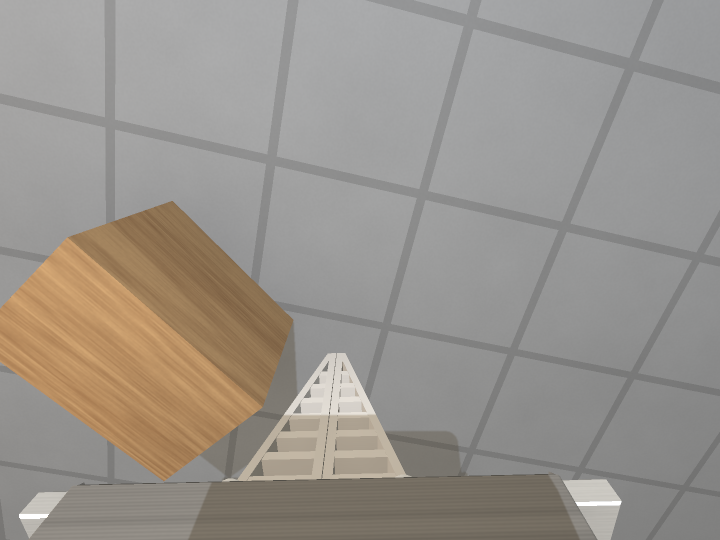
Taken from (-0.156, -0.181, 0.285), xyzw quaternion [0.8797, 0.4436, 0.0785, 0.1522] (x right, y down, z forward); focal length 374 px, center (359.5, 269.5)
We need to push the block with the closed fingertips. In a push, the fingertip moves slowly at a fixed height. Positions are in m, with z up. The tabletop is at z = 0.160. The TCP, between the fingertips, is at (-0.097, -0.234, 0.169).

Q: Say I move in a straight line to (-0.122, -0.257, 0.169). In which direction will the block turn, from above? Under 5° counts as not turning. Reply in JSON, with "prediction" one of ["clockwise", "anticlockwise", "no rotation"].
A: {"prediction": "clockwise"}

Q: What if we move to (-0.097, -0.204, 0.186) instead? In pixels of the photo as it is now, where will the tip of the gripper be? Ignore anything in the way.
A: (412, 349)
